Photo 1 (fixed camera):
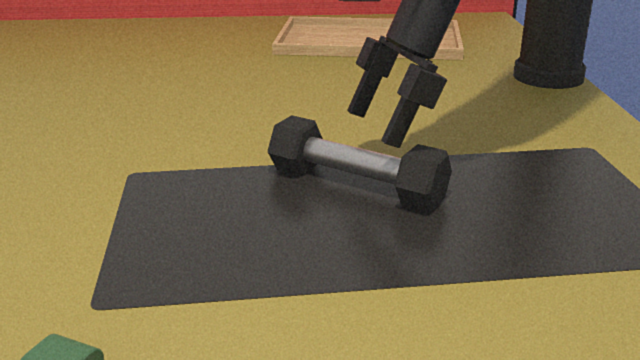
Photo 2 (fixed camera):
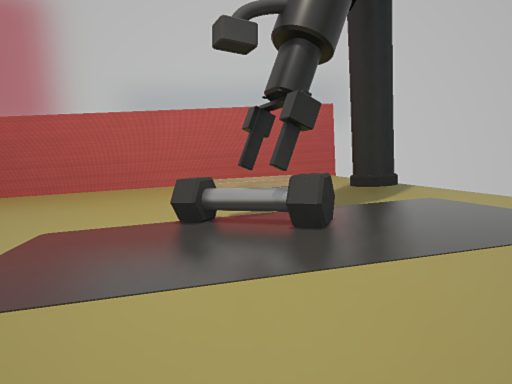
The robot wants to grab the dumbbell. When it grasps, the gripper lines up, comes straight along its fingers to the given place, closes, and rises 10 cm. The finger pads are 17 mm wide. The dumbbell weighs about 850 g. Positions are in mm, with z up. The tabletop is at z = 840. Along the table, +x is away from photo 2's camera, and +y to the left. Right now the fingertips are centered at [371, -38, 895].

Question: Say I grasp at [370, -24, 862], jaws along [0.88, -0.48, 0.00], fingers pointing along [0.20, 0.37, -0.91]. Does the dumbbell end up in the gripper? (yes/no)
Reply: yes
